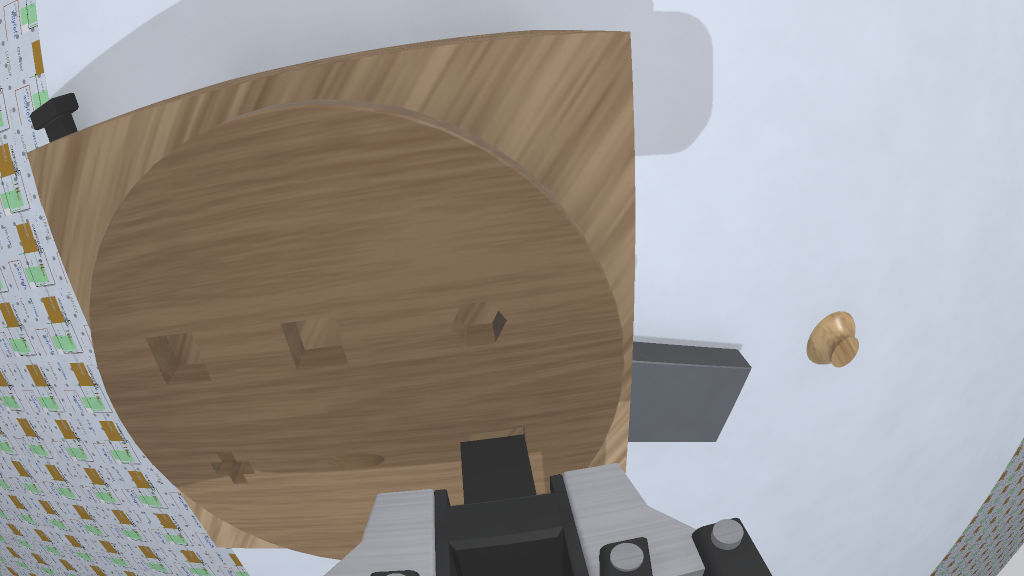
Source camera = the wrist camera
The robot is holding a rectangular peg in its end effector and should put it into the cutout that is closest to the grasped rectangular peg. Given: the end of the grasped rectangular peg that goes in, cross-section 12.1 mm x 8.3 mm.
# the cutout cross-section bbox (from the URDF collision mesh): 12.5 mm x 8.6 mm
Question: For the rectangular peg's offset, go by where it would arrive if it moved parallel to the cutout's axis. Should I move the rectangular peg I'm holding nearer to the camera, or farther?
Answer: I should move it farther.
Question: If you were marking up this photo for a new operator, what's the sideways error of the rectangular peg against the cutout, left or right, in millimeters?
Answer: Left, 0.7 mm
